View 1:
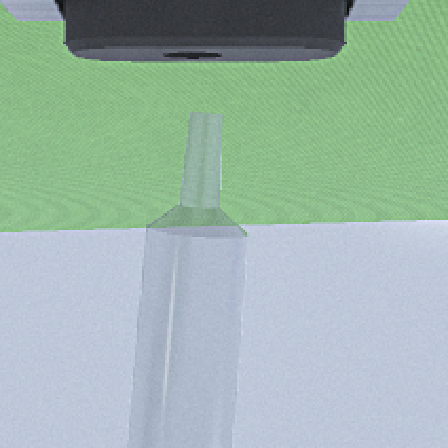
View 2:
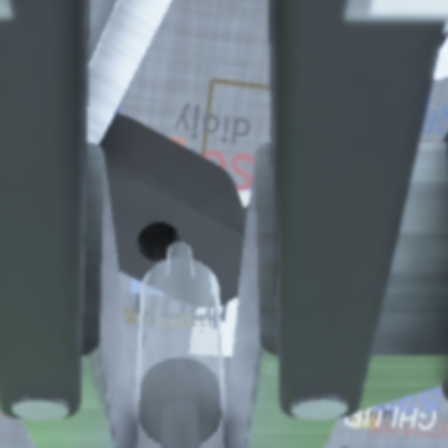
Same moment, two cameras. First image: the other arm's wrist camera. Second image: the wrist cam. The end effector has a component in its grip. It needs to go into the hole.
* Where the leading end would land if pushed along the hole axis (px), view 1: (206,52)
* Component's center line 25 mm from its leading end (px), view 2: (180,325)
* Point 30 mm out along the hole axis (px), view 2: (175,324)
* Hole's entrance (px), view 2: (158,242)

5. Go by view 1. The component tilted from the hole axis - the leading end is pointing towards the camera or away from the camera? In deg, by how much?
4 degrees towards

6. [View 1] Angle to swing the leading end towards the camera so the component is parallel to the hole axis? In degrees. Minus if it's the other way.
-4
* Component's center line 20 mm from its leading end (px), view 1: (193,275)
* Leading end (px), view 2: (179,252)
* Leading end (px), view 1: (206,113)
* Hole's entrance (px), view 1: (192,55)

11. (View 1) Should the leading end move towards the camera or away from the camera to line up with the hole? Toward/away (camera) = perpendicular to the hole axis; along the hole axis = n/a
Away

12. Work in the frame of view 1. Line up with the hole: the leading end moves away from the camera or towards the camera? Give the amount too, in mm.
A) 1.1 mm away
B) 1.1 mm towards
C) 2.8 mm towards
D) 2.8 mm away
D

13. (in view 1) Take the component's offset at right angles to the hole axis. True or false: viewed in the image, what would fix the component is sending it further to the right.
False

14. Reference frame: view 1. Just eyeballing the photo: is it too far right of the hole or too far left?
It's too far right.
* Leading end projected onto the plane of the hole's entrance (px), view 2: (175,233)

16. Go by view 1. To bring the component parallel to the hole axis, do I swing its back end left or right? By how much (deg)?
5 degrees right

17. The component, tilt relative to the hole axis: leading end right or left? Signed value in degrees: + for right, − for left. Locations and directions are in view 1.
5

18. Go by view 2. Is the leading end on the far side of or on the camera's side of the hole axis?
Camera's side
